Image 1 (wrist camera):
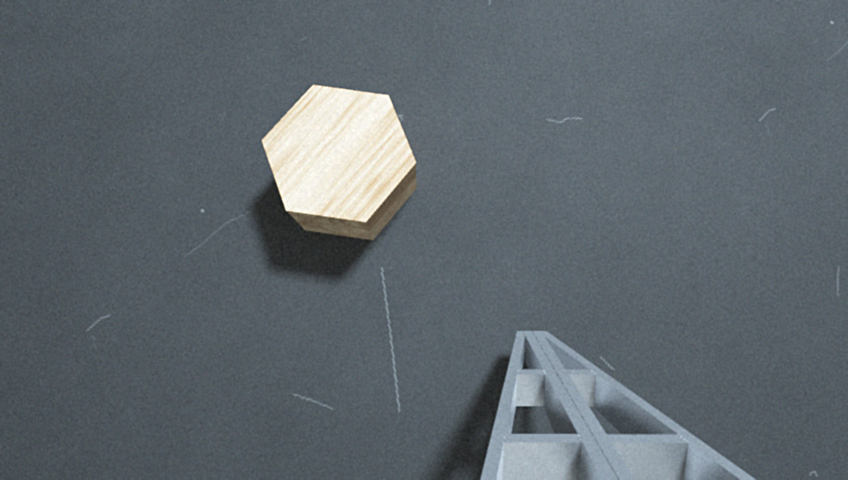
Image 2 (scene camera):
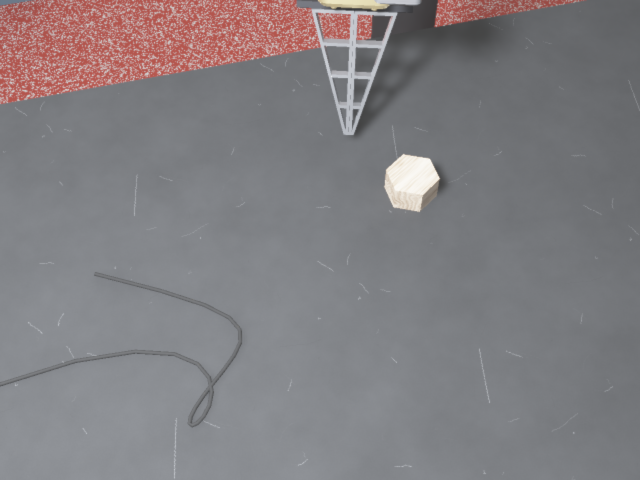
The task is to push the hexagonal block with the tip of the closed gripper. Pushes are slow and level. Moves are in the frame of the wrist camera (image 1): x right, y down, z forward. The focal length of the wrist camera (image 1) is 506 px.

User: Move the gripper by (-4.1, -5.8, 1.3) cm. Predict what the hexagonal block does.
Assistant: It slides, and turns counterclockwise by about 20° (seen from above).
